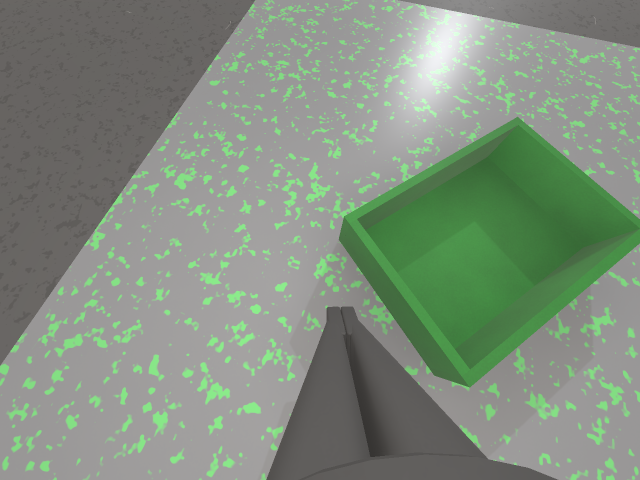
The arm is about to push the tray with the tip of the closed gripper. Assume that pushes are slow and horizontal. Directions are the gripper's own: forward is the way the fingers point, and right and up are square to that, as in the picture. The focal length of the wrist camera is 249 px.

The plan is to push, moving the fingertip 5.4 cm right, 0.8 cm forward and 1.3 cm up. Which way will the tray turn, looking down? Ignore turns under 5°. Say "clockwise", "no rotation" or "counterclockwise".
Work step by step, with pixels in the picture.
The push goes from (340, 330) to (461, 291).
In the picture, it goes mostly right.
The center of mass is at (474, 239). Projected to the push's height, it's at (480, 234).
The push's line passes below the center of mass.
Pushing right, below the center of mass, turns it counterclockwise.
Answer: counterclockwise

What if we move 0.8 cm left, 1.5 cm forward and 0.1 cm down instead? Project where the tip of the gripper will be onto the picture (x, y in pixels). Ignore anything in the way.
(319, 317)
